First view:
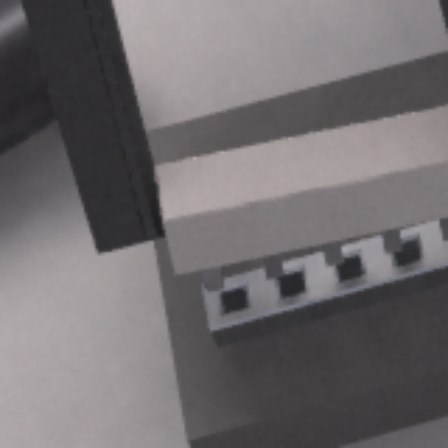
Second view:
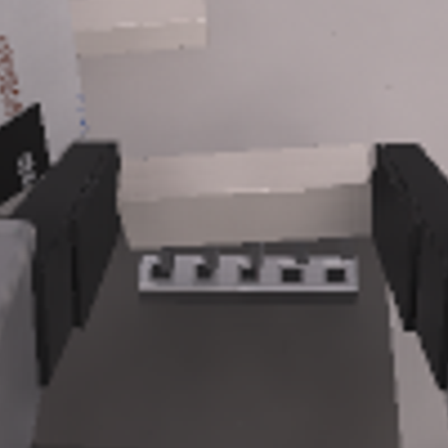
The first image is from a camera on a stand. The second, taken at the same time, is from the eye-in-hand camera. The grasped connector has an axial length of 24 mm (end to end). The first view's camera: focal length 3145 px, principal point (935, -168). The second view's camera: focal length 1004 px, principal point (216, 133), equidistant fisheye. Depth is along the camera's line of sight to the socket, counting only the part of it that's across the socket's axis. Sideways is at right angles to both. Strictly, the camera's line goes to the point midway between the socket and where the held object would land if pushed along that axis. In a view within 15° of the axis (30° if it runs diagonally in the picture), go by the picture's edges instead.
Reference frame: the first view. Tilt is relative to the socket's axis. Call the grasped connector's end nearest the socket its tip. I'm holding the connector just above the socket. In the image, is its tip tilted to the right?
No

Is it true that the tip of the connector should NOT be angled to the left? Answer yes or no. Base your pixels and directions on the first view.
yes

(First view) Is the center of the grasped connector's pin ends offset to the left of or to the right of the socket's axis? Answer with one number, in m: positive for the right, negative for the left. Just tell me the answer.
-0.0015

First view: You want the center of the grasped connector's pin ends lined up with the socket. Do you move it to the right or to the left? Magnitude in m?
right, 0.0015 m

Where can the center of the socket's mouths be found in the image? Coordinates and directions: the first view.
(348, 266)

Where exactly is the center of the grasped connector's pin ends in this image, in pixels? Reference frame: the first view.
(333, 257)

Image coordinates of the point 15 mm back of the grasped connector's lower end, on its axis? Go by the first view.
(324, 198)

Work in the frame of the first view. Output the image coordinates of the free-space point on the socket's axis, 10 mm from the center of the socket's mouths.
(334, 229)

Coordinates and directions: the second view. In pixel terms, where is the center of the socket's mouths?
(248, 271)

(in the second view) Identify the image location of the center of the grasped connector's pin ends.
(256, 260)

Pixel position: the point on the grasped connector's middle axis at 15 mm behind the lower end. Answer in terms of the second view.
(248, 207)

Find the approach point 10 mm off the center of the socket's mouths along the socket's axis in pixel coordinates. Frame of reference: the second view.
(248, 237)

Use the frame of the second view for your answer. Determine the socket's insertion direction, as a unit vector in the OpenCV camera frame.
[0.01, 0.70, 0.72]

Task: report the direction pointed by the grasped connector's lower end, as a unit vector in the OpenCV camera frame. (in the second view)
[0.13, 0.69, 0.71]

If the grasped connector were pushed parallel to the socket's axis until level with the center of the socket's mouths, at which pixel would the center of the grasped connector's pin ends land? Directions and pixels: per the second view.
(256, 271)

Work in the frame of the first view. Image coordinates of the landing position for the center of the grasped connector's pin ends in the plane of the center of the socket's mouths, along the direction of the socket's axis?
(338, 269)
